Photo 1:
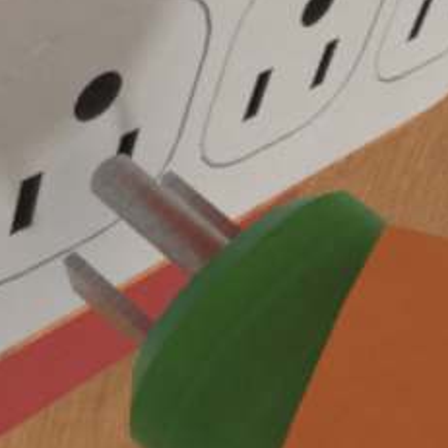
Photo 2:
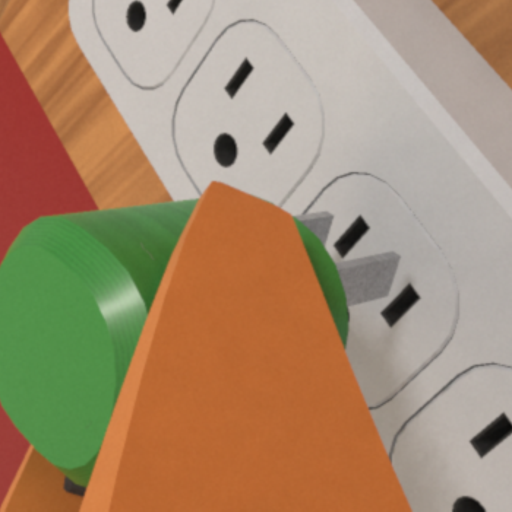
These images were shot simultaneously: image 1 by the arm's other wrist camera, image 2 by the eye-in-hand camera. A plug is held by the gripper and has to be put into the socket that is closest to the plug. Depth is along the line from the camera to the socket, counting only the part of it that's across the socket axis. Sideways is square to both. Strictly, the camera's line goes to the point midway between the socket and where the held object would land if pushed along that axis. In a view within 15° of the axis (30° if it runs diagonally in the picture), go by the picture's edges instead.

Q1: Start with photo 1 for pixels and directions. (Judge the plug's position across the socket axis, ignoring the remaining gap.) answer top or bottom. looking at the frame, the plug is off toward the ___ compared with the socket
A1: bottom
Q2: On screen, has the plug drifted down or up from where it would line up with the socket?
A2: Down
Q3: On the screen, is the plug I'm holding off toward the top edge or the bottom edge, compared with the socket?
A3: bottom
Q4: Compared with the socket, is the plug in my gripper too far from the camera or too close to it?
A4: It's too far from the camera.
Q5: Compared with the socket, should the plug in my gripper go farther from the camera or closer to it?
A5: It should go closer to the camera.
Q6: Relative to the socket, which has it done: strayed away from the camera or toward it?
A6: away
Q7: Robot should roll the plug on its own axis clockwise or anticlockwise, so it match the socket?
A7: clockwise
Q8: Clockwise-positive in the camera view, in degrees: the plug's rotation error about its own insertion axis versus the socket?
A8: -24°
